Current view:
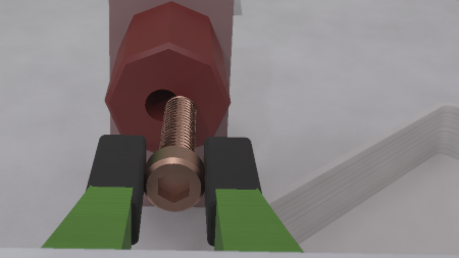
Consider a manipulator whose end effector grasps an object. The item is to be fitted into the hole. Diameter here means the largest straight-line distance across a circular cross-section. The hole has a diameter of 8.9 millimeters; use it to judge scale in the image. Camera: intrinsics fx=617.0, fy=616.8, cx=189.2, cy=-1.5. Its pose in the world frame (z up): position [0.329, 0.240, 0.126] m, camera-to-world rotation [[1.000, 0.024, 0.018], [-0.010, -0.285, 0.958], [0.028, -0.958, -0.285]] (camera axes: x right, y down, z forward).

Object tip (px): [180, 109]
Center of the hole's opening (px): [162, 105]
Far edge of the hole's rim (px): [162, 121]
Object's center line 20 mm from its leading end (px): [176, 152]
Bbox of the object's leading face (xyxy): [165, 95, 195, 123]
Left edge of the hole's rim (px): [145, 104]
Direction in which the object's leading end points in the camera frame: [0.03, -0.29, 0.96]
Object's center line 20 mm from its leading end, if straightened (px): [180, 151]
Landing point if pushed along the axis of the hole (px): [180, 104]
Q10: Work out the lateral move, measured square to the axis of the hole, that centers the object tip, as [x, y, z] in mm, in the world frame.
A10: [-4.5, 0.0, -0.3]
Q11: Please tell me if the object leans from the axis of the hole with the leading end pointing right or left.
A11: Right
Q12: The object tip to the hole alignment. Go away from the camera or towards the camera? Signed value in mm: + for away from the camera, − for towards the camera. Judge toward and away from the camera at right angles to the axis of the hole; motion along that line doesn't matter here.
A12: 0
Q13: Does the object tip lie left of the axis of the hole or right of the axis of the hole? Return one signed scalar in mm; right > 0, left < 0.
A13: +5
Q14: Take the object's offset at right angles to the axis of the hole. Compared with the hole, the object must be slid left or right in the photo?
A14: Left
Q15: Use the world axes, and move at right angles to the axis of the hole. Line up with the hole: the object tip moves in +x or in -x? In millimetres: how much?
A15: 5 mm -x
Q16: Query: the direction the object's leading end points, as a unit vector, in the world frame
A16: [0.04, 1.00, 0.01]
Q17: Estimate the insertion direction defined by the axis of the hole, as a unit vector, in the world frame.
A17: [0.00, 1.00, 0.00]
